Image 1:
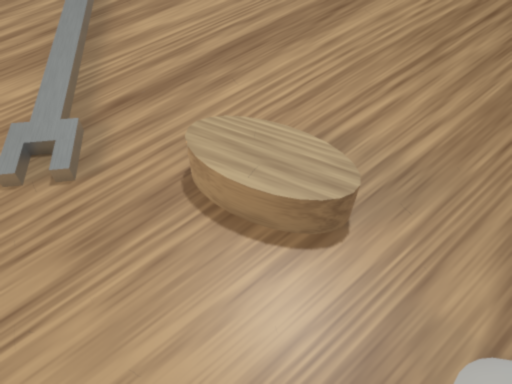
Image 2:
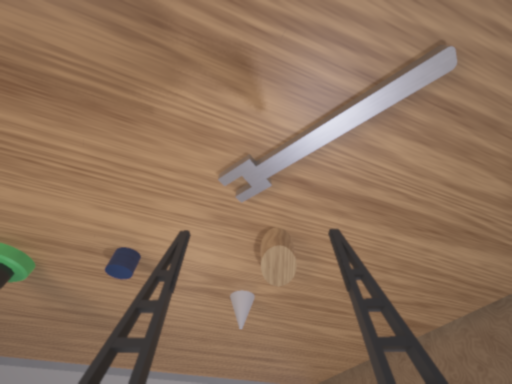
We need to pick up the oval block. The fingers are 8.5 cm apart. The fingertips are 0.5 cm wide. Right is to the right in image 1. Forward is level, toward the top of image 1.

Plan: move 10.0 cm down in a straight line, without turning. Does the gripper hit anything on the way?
No
